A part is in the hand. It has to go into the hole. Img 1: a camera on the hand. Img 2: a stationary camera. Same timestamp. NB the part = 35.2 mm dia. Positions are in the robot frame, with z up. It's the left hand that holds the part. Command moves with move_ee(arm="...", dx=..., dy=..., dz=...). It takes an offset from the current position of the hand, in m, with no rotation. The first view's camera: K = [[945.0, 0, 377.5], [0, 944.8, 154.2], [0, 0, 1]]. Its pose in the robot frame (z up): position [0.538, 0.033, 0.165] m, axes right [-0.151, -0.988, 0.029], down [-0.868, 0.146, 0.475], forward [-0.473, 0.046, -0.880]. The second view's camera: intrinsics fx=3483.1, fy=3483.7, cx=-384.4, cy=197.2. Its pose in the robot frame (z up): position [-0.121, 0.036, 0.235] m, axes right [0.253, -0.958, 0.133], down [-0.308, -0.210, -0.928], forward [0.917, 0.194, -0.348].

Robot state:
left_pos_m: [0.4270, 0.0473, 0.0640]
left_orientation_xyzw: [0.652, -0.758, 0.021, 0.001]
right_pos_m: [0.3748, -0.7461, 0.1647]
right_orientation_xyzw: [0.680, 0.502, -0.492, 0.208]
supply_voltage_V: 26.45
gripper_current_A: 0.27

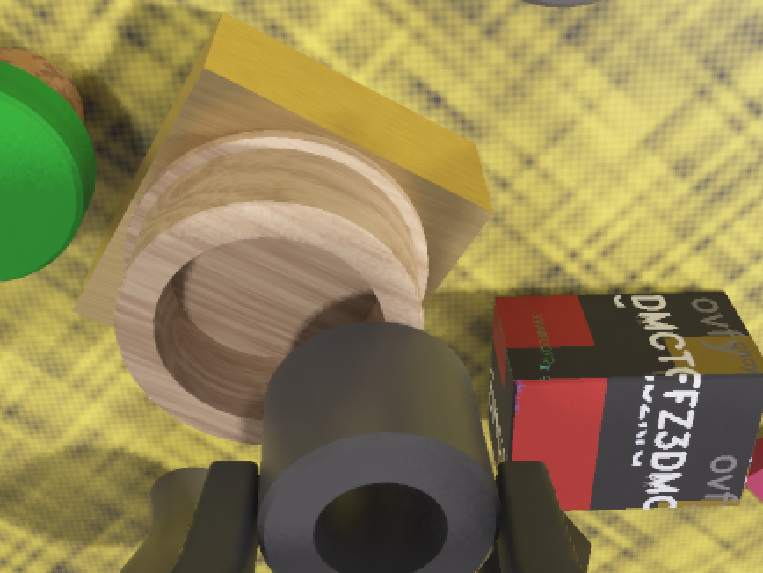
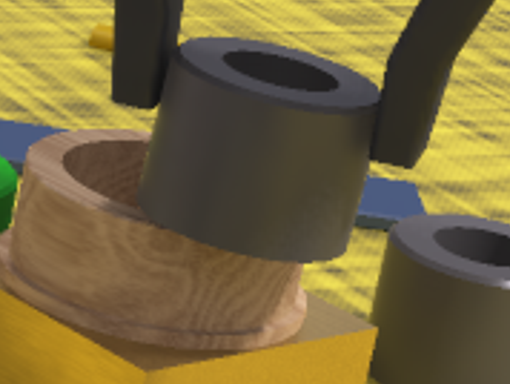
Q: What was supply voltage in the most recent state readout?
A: 26.45 V

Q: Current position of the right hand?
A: [0.3748, -0.7461, 0.1647]

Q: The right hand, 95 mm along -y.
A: move_ee(arm="right", dx=0.0000, dy=-0.0950, dz=0.0000)
